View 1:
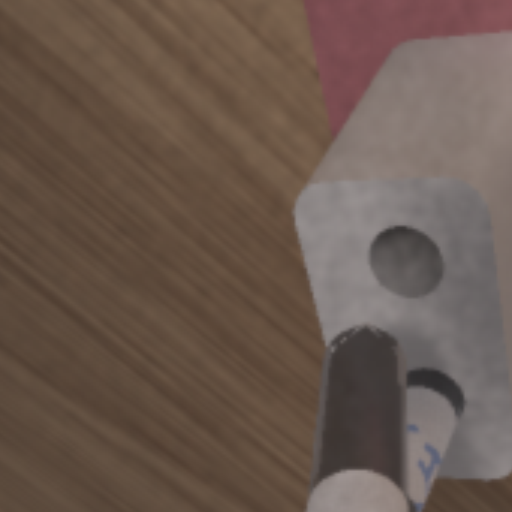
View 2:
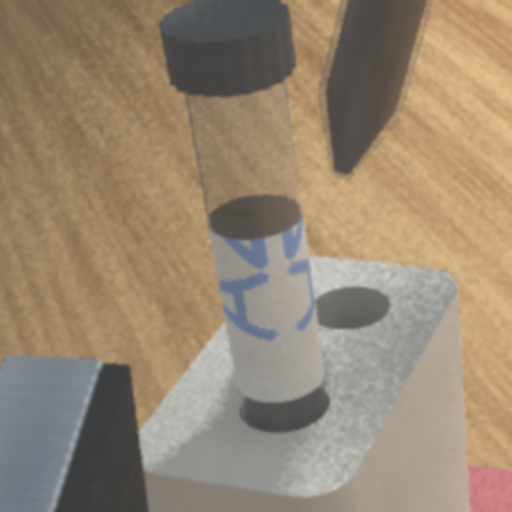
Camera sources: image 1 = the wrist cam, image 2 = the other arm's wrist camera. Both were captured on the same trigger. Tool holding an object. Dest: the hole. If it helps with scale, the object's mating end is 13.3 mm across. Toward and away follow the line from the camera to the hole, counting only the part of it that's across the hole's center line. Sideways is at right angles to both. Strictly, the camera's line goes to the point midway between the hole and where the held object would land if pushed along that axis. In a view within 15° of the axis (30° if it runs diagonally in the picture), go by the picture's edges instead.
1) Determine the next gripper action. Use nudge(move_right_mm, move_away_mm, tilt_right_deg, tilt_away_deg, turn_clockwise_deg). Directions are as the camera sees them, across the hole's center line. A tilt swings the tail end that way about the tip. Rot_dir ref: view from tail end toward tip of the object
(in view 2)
nudge(-1.0, -1.4, -20, 0, 0)
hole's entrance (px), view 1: [405, 262]
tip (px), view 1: [366, 333]
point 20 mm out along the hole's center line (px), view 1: [372, 328]
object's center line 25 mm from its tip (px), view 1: [362, 406]
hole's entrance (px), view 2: [349, 307]
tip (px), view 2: [341, 174]
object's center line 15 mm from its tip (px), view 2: [364, 87]
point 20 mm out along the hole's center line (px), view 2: [337, 201]
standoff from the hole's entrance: 23.9 mm
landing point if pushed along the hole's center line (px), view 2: [355, 302]
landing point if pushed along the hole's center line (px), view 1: [406, 254]
